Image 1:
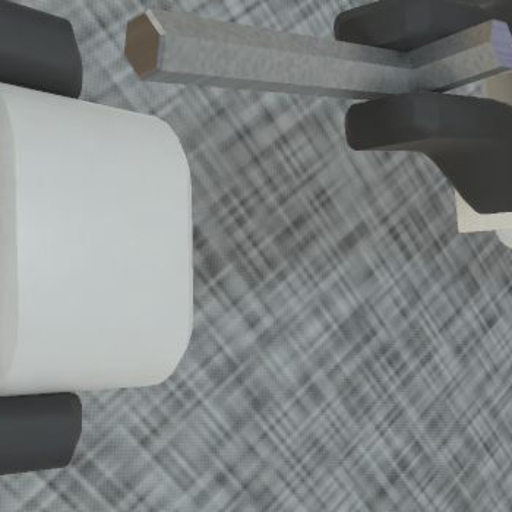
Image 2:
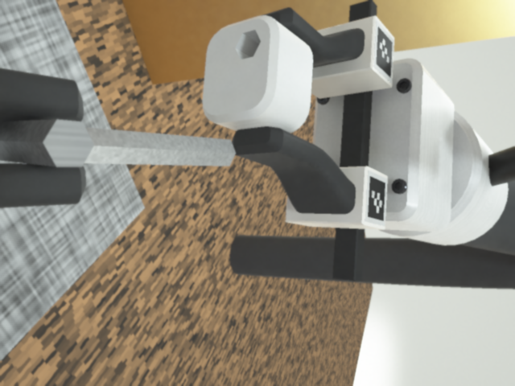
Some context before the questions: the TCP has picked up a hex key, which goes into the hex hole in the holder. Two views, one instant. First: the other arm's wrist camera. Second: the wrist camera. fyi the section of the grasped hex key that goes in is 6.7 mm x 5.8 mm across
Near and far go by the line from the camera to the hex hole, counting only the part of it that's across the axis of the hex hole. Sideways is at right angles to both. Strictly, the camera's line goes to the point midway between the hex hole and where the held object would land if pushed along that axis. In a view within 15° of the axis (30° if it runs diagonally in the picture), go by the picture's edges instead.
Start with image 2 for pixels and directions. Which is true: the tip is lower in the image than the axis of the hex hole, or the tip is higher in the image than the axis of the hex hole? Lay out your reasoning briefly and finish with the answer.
Tip at (226, 152), hex hole at (247, 44)
Gap along the axis ≈ 1.1 mm
Pushed straight in, it lands at (229, 153)
Its miss has a component of 106.6 px down in the image
Scale that way ≈ 4.5 px/mm
Offset = 106.6 / 4.5 = 23.7 mm
Answer: lower
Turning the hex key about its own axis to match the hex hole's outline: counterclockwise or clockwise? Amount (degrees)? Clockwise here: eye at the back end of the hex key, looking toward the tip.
counterclockwise, 6°
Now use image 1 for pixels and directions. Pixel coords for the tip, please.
(141, 44)
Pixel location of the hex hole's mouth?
(153, 306)
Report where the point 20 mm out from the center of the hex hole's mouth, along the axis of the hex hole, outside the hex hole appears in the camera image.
(309, 308)
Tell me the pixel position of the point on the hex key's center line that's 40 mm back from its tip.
(391, 76)
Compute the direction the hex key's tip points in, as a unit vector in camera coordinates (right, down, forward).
[-0.58, 0.19, -0.79]
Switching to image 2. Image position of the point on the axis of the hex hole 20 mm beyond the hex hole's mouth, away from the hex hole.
(183, 3)
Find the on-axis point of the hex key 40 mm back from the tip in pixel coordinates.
(44, 143)
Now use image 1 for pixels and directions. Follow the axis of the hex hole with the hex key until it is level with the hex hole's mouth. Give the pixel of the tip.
(130, 41)
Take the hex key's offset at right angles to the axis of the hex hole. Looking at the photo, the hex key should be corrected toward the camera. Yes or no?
Yes
